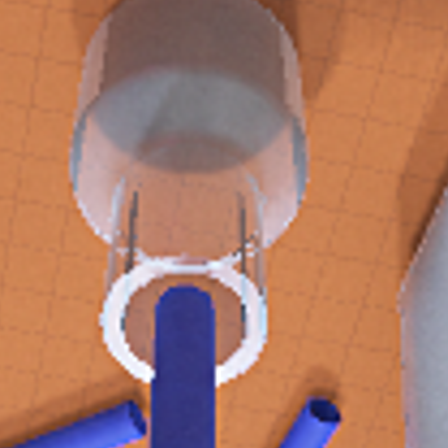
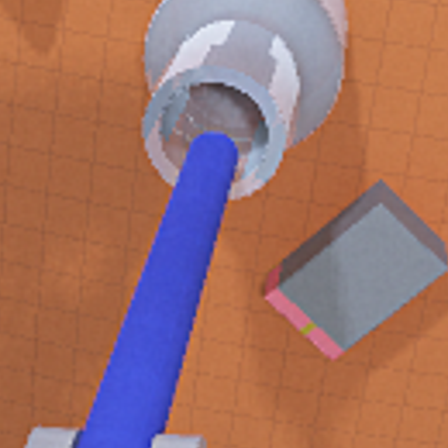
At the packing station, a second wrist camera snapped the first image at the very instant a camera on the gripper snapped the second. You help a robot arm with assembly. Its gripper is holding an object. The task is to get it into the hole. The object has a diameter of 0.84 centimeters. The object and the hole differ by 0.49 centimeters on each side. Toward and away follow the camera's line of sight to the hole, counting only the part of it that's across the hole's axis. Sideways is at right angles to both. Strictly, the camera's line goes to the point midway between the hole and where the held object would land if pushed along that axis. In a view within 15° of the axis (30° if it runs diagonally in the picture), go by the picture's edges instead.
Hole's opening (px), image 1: (184, 324)
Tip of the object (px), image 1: (185, 310)
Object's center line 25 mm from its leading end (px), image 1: (182, 417)
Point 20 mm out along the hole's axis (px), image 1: (182, 415)
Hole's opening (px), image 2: (213, 134)
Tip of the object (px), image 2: (213, 155)
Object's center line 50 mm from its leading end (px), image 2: (163, 308)
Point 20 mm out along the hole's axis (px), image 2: (196, 178)
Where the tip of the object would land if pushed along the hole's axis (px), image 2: (214, 153)
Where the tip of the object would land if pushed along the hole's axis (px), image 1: (185, 306)

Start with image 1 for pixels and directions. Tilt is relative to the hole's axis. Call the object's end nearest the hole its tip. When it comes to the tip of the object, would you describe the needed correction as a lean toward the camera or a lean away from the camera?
Toward

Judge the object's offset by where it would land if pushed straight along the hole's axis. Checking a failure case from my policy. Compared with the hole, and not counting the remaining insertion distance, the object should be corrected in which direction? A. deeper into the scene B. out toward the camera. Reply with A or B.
A

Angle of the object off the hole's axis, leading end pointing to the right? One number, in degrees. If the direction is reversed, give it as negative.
0
